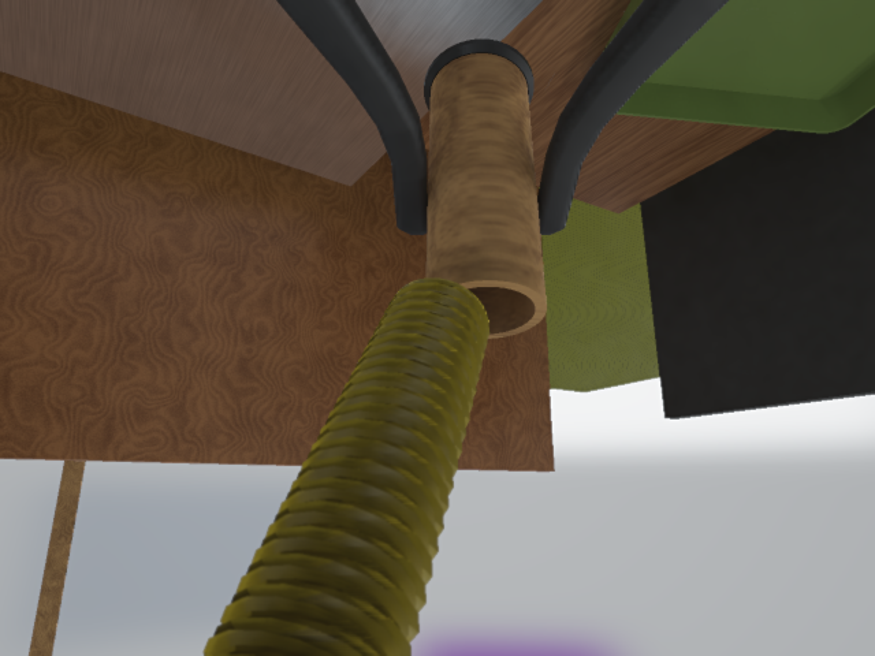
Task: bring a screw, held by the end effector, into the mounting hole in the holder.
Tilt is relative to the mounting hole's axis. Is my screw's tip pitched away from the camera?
Yes.
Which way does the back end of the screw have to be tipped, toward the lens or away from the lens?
Away from the lens
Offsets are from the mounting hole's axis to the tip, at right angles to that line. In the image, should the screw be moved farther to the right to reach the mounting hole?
Yes
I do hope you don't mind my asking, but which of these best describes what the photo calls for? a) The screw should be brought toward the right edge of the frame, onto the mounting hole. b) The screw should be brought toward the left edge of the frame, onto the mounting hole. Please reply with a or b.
a
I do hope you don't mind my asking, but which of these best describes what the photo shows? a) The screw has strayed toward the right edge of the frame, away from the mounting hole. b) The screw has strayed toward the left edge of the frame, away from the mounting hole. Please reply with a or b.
b
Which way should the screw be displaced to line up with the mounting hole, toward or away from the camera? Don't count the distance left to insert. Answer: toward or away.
away
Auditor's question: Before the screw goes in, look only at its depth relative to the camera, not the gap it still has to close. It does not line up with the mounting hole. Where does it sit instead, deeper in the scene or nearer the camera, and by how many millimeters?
Nearer the camera, 12.7 mm
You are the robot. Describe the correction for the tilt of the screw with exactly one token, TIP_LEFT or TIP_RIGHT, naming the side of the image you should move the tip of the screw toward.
TIP_LEFT
